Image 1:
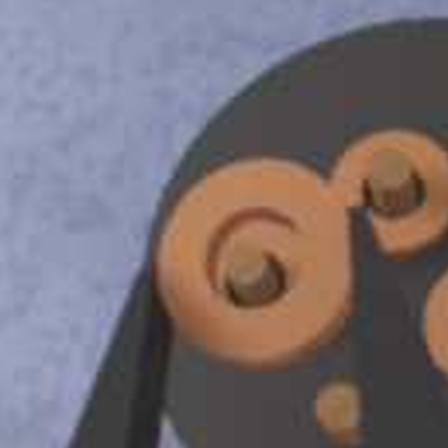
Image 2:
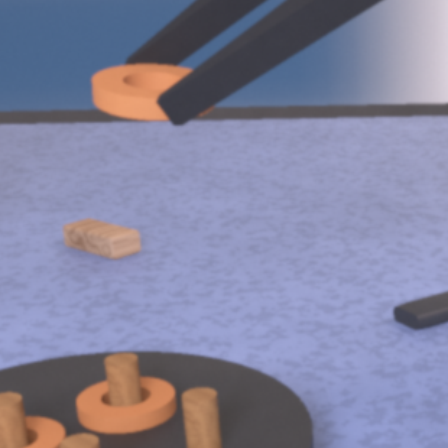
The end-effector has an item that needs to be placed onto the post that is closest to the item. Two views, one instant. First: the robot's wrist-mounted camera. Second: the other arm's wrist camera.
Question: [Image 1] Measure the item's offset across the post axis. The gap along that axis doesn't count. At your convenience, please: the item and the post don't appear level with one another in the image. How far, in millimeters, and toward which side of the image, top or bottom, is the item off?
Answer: Toward the top, 3.6 mm

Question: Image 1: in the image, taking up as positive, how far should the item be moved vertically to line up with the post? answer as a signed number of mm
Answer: -3.6 mm

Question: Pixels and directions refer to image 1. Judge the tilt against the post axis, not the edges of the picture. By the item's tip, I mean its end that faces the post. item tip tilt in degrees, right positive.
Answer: 7.6

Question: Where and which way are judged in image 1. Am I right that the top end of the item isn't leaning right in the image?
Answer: Yes

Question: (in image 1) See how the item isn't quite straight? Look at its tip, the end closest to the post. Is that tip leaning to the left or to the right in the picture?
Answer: Right

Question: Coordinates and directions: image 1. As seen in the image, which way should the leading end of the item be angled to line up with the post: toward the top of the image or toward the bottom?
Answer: bottom

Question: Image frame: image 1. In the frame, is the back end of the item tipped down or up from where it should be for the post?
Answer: down

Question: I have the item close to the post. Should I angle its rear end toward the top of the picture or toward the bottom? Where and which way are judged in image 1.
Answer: Top
